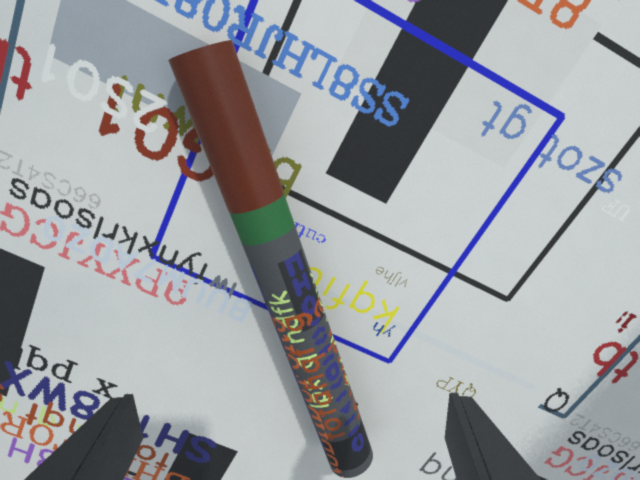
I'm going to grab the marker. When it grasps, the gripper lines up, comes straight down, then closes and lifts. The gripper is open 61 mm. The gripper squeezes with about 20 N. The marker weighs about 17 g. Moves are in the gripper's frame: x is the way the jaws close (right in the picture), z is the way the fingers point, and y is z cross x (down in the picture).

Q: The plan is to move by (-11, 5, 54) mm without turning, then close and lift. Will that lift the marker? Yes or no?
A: Yes

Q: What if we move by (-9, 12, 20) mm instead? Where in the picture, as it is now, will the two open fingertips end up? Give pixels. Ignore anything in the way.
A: (142, 394) and (385, 393)

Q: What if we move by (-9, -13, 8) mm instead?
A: (99, 338) and (395, 336)
